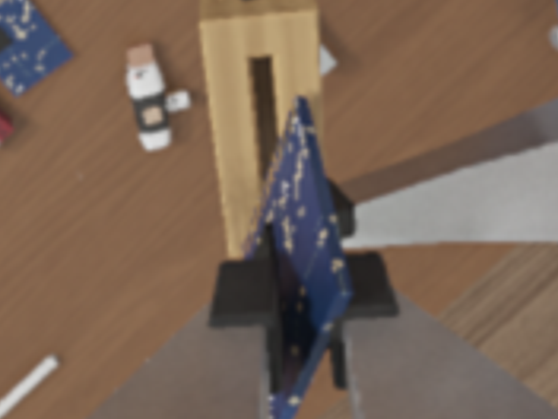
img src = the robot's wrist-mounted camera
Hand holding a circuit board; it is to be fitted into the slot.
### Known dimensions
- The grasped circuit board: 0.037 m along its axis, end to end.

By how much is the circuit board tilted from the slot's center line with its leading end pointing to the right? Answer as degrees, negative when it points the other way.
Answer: 0
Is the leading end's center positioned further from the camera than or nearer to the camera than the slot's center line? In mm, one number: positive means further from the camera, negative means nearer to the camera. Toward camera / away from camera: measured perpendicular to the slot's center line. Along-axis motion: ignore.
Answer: 3.0
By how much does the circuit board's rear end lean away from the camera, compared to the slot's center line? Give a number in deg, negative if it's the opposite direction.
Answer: 0
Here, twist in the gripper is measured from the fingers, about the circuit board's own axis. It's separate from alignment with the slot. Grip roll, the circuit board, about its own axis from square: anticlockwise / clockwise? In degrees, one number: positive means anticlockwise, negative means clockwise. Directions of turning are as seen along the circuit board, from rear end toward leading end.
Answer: -20
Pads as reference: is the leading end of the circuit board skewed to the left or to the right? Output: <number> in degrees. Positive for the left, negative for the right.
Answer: 4
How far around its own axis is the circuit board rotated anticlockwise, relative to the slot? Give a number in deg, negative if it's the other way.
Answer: -20
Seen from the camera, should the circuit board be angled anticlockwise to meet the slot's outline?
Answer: Yes
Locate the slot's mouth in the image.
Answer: (270,146)
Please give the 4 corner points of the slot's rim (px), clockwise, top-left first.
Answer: (251,59), (273,57), (286,221), (266,224)
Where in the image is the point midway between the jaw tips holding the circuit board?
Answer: (302,292)
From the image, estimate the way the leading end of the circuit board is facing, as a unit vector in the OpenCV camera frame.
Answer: [-0.11, -0.65, 0.75]
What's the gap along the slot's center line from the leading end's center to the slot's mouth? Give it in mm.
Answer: 2.4 mm
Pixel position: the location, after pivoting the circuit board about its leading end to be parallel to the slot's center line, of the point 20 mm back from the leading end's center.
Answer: (286,273)
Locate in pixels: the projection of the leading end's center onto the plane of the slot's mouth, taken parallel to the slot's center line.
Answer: (271,164)
